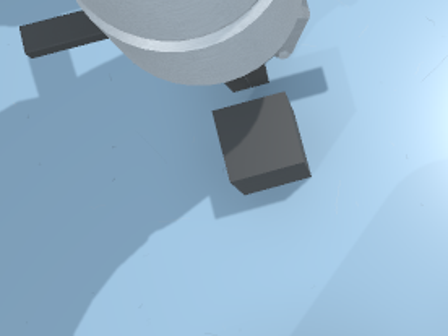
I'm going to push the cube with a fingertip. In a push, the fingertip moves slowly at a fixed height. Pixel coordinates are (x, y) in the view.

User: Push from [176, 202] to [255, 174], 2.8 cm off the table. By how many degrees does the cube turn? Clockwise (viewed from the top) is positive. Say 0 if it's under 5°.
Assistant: -25
